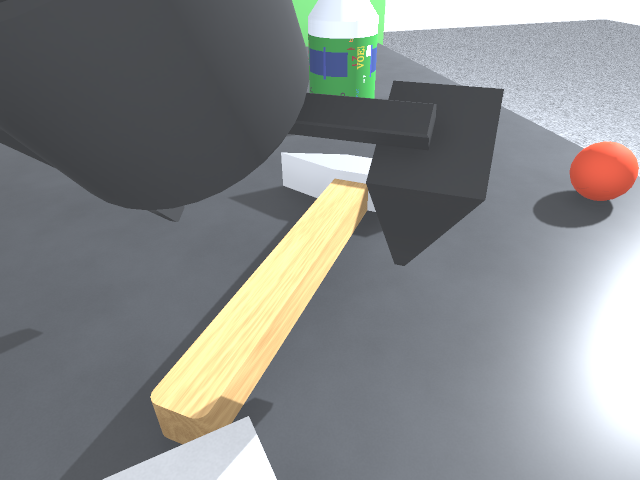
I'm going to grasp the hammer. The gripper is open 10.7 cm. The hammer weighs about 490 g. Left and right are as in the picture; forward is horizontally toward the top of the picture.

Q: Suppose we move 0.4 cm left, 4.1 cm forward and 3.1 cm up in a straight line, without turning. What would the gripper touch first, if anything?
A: Nothing
